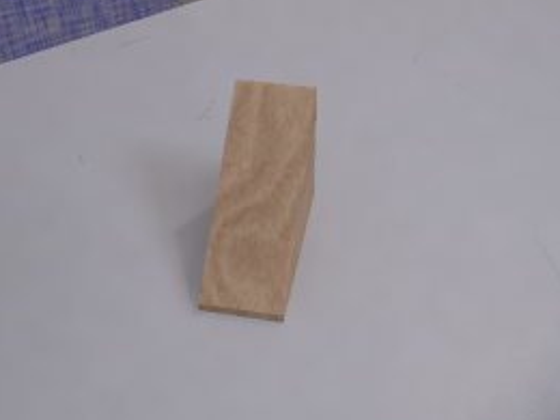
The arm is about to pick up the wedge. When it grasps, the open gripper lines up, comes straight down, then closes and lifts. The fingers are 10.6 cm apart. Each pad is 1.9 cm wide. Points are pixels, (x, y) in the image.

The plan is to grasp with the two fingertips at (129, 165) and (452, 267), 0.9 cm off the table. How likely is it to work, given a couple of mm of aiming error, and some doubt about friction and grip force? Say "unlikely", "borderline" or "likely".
likely
